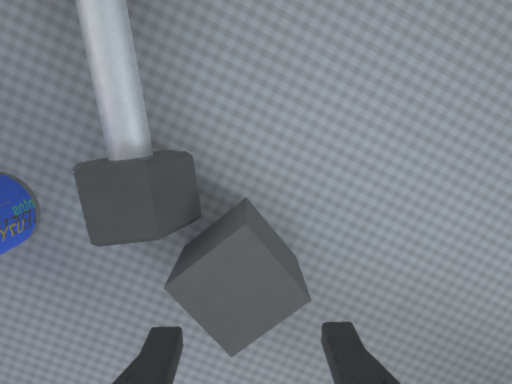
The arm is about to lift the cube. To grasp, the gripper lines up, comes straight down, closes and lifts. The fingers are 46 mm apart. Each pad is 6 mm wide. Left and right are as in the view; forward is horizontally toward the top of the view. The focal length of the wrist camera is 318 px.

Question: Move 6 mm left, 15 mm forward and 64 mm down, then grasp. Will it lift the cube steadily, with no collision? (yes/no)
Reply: no

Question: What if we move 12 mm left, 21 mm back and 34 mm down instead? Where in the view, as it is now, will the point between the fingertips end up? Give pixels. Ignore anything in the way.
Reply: (225, 326)

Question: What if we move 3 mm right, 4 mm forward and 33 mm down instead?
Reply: (258, 275)

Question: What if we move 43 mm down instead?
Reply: (250, 273)

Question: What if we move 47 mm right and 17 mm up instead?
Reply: (419, 372)
